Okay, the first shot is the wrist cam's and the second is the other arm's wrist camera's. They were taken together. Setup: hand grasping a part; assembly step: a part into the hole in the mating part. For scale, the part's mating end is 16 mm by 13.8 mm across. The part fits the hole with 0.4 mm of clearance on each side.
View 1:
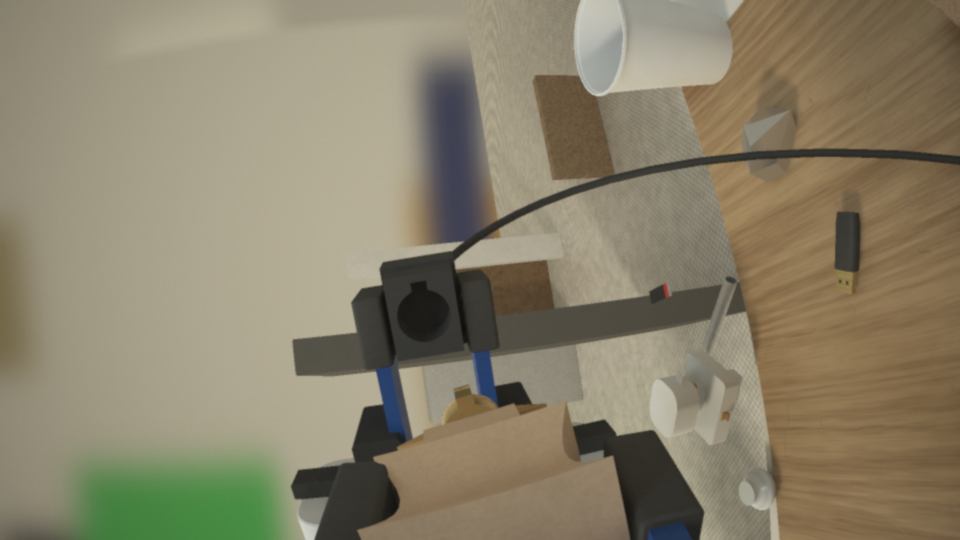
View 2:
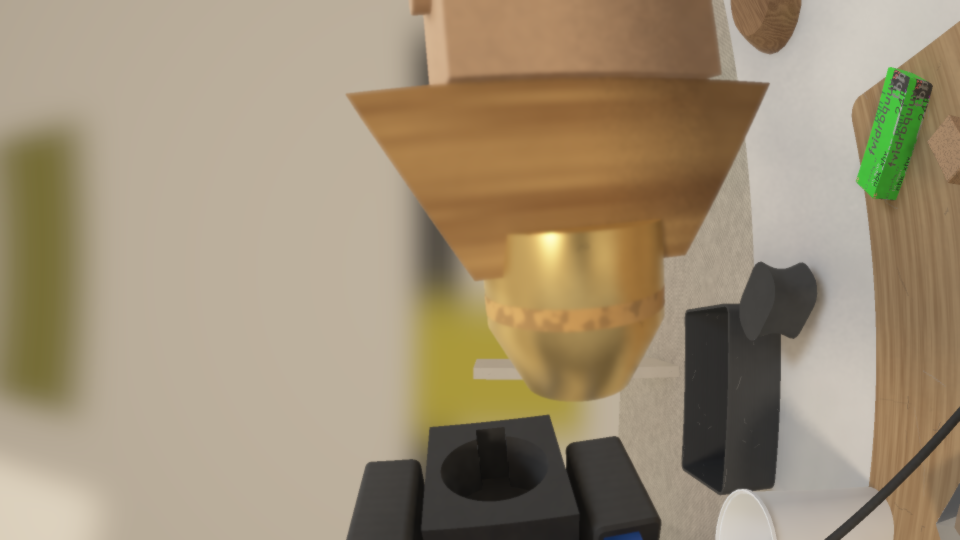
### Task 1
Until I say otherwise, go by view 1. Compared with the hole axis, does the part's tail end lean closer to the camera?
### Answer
yes
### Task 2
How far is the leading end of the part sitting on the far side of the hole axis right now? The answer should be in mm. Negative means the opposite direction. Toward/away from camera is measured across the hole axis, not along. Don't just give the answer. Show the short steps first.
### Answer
View 1: tip at x=470, y=414, hole at x=423, y=316
View 2: tip at x=578, y=379, hole at x=494, y=466
Let g be the gap along the axis, d the offset away from view 1's camera, and s the offset to the right in view 1
s ≈ 8.3 mm
In view 1 it looks 23.6 mm out along the axis: 0.25 g + 0.96 d - 0.12 s = 23.6
In view 2 it looks 6.2 mm out along the axis: 0.79 g - 0.61 d - 0.02 s = 6.2
Solving: g = 23.2 mm, d = 19.6 mm
Answer: 19.6
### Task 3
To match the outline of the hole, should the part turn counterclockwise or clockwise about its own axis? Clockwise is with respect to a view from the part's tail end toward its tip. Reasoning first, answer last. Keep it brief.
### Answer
Across its tip, its midline runs from x=453, y=419 to x=487, y=409
Matched to the hole, that would run from x=452, y=418 to x=488, y=411
So it's rolled about 7° counterclockwise
Answer: clockwise
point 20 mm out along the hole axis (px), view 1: x=424, y=337
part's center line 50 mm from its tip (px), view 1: x=499, y=525
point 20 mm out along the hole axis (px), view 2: x=480, y=331
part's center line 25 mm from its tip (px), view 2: x=556, y=61
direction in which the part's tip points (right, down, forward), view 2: [0.09, 0.98, 0.19]
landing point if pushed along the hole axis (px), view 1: x=463, y=379
